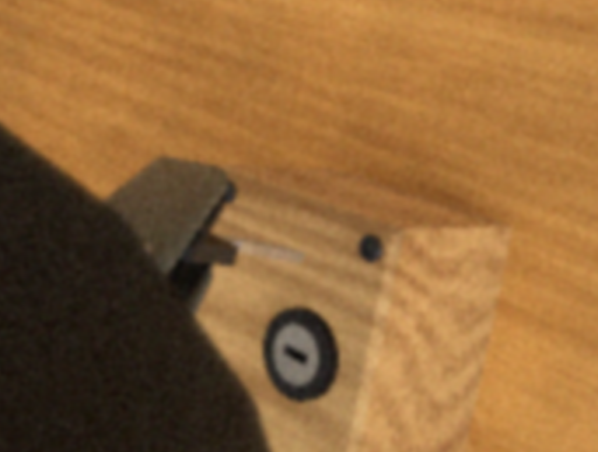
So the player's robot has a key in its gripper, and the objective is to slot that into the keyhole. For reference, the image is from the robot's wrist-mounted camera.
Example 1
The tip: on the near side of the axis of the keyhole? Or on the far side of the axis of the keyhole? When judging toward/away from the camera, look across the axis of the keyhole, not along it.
Near side
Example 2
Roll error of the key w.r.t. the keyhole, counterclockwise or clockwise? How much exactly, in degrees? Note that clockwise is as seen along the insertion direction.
Can't tell exactly from this view: somewhere between 30.0° clockwise and 7.0° counterclockwise. I'd look again from closer, or from another side.
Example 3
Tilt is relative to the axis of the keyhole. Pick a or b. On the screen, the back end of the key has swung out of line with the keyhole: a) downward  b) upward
b
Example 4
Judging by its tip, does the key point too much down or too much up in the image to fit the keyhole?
down
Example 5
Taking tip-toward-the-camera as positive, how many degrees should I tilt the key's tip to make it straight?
3.8 degrees
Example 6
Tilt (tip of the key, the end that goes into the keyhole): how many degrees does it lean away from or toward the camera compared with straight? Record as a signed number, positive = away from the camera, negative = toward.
3.8°
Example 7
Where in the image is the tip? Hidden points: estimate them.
(300, 256)
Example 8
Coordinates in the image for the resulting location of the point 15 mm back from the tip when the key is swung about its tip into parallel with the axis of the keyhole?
(249, 260)
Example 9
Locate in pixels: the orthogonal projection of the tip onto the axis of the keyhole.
(272, 358)
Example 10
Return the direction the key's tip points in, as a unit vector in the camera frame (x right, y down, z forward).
[0.66, 0.26, 0.71]
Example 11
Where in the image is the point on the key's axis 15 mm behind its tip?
(252, 248)
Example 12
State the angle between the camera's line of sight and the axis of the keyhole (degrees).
41.4
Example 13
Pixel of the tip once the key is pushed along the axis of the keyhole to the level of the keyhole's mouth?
(323, 255)
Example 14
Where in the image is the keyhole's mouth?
(295, 354)
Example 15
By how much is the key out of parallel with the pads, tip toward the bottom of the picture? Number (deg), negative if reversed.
+12.7
